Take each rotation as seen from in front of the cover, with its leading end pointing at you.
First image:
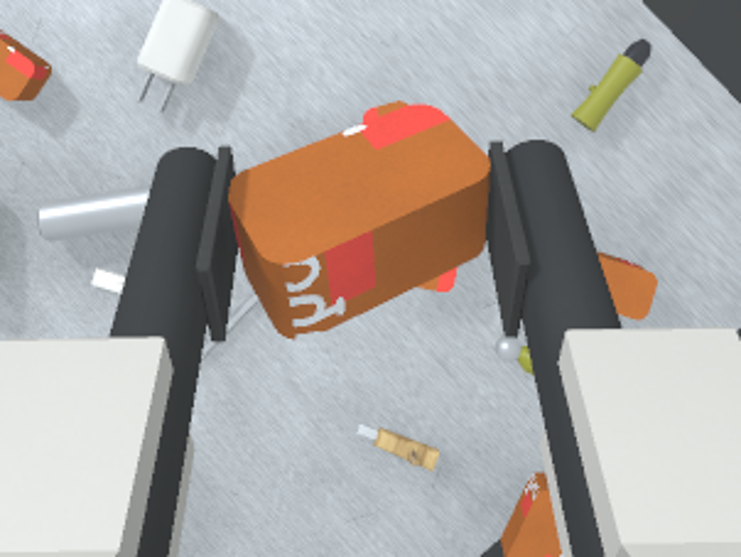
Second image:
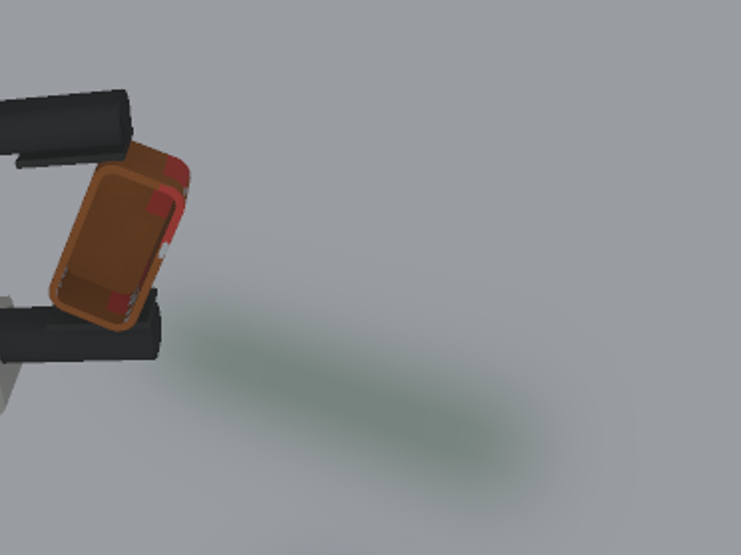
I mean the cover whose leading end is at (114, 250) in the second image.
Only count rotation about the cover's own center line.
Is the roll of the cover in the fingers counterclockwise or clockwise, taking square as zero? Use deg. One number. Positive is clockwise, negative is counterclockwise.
27.9
